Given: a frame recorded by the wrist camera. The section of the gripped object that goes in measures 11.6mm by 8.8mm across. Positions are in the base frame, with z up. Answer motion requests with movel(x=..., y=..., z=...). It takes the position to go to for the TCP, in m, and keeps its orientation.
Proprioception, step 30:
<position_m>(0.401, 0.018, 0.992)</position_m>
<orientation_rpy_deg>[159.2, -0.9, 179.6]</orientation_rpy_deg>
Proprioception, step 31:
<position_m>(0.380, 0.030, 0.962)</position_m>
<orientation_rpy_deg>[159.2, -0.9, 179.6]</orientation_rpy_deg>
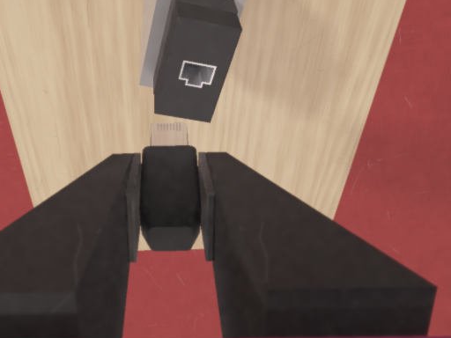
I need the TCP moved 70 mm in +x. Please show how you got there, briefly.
Now at (0.380, 0.030, 0.962)
Move by (0.070, 0.000, 0.000)
x: 0.380 + 0.070 = 0.450
y: 0.030 + 0.000 = 0.030
z: 0.962 + 0.000 = 0.962
So: movel(x=0.450, y=0.030, z=0.962)

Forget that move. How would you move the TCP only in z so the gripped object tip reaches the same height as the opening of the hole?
movel(x=0.380, y=0.030, z=0.917)

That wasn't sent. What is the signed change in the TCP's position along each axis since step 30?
(-0.021, 0.012, -0.030)
